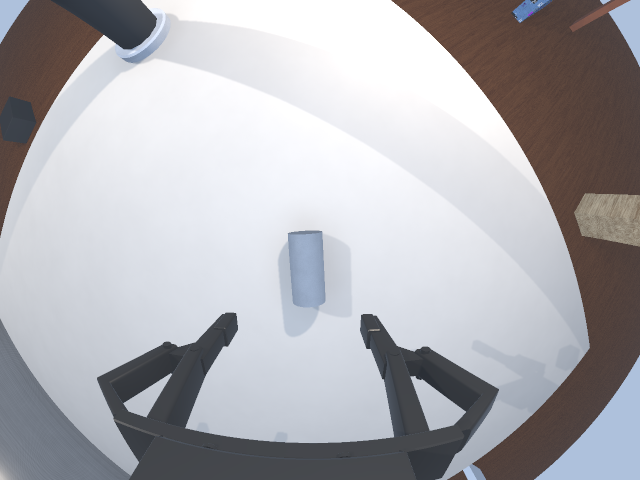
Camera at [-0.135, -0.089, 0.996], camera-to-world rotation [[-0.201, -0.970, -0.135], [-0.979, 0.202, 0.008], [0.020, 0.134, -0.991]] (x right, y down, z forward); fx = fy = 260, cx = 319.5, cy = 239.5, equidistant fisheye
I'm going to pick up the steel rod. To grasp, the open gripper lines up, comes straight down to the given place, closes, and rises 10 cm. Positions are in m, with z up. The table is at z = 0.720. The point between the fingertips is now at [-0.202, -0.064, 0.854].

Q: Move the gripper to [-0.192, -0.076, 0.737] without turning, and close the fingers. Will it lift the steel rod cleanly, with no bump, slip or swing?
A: Yes

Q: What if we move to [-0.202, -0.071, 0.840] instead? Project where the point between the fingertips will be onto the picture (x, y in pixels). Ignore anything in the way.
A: [309, 312]

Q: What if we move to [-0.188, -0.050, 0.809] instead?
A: [279, 285]

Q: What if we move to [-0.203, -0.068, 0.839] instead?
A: [305, 314]

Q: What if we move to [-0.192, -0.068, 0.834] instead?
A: [302, 296]
